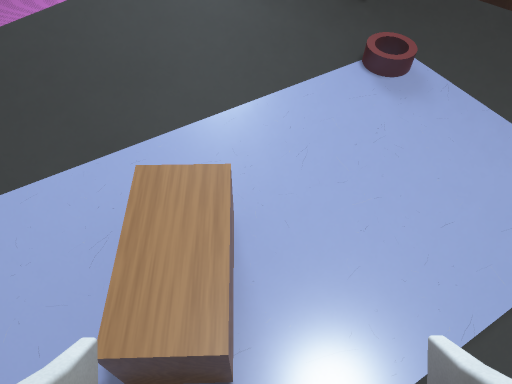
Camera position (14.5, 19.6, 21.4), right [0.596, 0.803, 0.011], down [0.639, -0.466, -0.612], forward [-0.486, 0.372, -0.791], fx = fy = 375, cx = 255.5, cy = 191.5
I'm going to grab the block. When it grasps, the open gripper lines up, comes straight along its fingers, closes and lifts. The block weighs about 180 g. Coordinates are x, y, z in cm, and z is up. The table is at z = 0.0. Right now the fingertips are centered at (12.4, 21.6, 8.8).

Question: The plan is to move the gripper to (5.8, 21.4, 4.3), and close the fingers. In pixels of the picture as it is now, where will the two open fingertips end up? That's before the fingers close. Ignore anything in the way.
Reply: (69, 275) and (280, 274)

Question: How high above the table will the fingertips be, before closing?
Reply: 4.3 cm

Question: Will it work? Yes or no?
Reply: Yes
